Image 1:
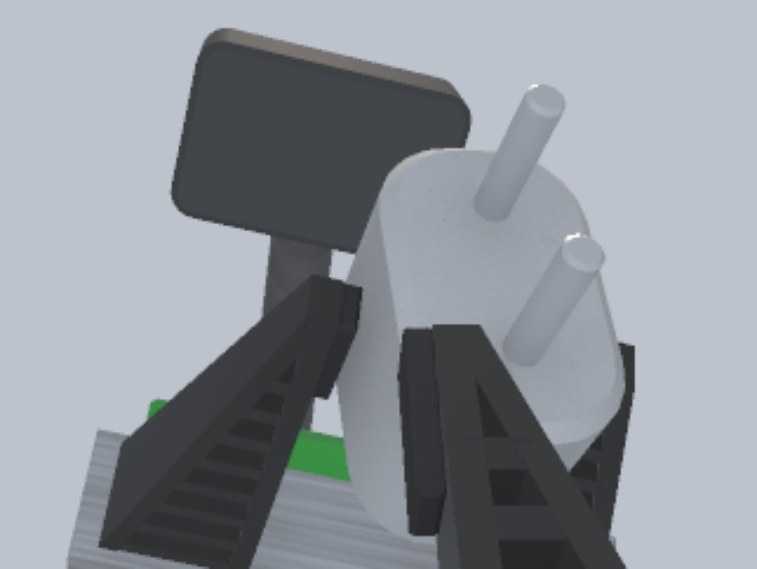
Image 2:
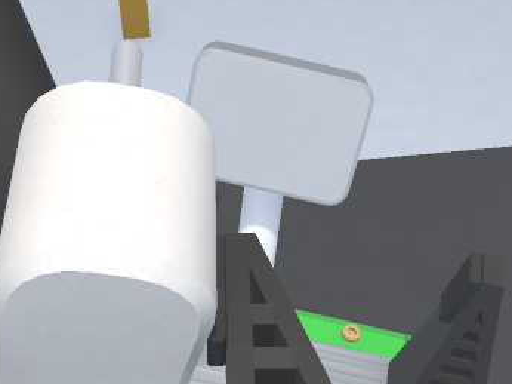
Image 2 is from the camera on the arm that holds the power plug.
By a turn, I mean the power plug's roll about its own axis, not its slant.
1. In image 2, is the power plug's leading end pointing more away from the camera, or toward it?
away
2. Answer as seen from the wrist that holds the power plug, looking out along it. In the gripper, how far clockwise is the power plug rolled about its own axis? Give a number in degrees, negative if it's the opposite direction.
13
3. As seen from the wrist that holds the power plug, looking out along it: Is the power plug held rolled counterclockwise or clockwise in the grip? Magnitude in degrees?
clockwise, 13°
